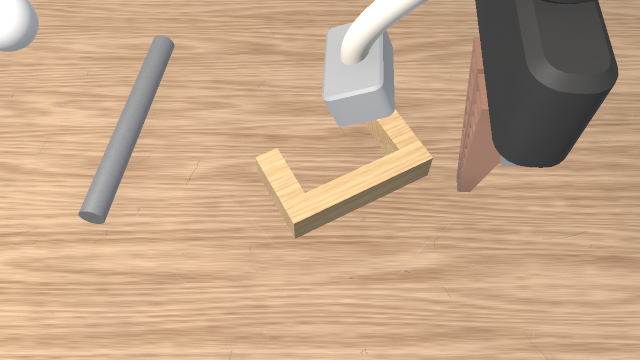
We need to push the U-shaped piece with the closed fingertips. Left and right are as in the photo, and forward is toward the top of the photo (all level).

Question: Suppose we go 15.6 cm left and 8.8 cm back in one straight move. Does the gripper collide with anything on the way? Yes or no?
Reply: No
